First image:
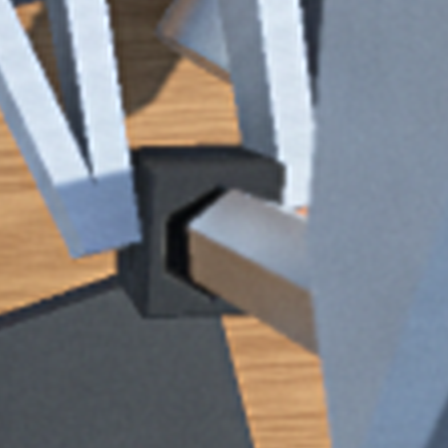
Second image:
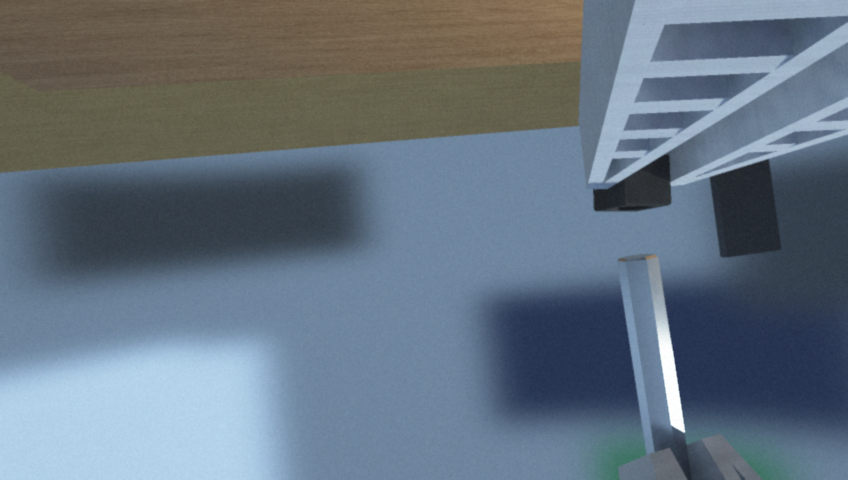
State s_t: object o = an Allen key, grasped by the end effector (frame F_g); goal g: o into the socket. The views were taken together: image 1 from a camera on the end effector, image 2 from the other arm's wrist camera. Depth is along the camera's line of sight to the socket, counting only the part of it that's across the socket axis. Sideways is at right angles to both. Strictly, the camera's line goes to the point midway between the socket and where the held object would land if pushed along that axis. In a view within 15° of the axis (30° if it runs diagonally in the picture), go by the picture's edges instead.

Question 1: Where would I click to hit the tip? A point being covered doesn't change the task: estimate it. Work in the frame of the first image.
[234, 241]
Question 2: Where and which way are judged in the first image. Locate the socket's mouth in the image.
[214, 243]
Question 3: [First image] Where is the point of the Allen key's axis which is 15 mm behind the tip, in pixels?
[296, 273]
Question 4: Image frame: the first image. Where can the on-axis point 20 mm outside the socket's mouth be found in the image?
[249, 272]
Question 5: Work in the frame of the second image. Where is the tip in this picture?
[636, 256]
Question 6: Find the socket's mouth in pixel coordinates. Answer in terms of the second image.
[630, 208]
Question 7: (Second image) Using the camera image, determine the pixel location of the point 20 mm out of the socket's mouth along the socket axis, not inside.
[634, 294]
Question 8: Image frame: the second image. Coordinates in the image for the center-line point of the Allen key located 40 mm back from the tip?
[662, 426]
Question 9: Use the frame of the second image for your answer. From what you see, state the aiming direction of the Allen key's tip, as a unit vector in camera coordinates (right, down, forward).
[-0.16, -0.99, -0.02]
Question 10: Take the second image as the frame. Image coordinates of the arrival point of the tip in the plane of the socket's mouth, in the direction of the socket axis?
[634, 207]
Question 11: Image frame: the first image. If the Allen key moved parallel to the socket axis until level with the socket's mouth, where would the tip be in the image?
[215, 227]
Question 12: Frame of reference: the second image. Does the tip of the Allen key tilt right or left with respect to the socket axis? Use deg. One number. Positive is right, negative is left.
-6
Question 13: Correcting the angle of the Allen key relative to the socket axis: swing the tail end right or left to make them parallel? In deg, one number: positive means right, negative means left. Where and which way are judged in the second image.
-6
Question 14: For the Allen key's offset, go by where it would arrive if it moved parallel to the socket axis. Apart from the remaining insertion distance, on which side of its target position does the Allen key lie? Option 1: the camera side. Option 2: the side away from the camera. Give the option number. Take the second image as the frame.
1
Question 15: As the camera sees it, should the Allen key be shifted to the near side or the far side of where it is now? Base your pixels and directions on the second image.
the far side
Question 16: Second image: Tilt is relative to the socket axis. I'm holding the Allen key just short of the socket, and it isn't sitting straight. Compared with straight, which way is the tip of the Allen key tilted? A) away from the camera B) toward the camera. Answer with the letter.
B
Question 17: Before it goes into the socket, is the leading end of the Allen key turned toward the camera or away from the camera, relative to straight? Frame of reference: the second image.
toward
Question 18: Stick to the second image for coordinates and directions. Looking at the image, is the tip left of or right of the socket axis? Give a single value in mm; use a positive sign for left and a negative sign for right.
-0.8
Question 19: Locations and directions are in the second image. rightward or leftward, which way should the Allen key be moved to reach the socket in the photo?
leftward
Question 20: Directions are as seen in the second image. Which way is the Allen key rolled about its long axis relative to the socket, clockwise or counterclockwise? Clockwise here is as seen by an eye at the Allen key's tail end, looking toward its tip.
counterclockwise
